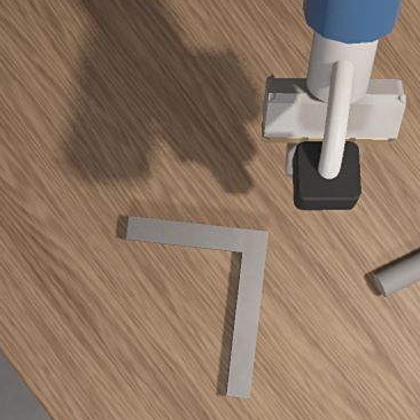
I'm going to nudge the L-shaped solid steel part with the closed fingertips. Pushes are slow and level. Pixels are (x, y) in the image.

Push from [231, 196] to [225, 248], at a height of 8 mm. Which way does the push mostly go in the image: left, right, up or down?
down

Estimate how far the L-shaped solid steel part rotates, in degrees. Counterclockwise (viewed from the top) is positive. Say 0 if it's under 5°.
0
